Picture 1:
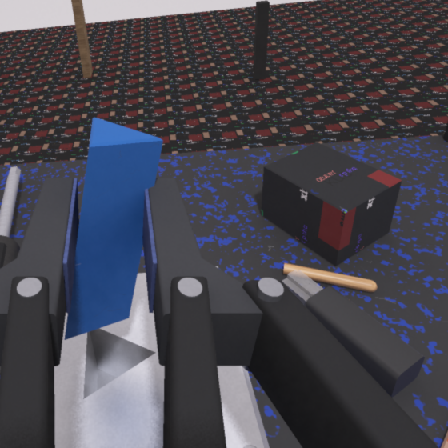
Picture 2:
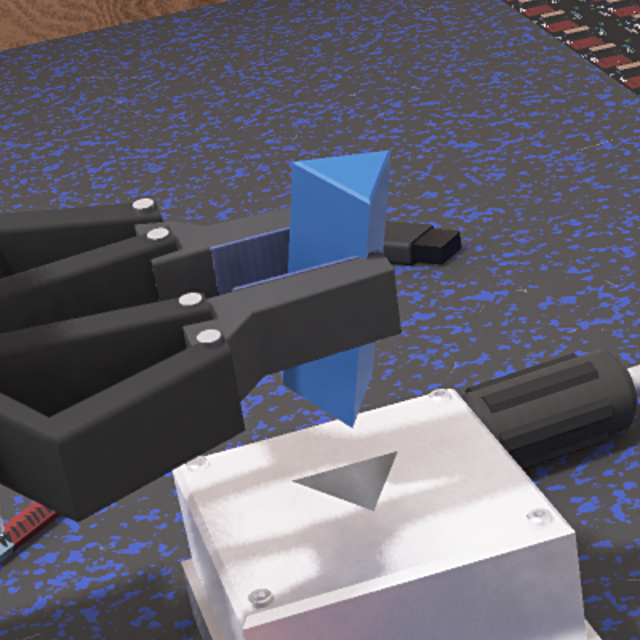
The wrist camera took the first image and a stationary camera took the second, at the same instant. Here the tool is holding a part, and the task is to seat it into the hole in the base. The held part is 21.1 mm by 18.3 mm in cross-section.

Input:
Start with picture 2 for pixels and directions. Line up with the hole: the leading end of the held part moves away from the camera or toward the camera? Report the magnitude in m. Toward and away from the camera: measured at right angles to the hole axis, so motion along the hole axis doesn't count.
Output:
Toward, 0.004 m
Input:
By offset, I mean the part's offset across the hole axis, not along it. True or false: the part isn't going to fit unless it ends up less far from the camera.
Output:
True
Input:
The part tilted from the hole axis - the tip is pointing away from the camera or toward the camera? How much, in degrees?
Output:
Away, 13 degrees
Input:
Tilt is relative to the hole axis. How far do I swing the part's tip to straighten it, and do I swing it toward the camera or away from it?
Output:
13°, toward the camera
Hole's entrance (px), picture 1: (109, 356)
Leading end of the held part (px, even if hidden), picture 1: (88, 315)
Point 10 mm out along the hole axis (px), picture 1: (105, 335)
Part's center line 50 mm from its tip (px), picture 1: (110, 163)
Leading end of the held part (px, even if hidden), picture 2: (336, 396)
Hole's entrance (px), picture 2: (354, 480)
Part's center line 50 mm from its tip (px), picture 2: (349, 206)
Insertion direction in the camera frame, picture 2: [0.17, 0.88, 0.45]
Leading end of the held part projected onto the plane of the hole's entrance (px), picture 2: (349, 472)
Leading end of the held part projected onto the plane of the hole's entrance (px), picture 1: (97, 357)
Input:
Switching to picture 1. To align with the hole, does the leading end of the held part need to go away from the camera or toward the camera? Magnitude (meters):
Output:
Toward, 0.001 m
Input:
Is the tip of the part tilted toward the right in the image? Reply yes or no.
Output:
no
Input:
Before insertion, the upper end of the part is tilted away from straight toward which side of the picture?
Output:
Right
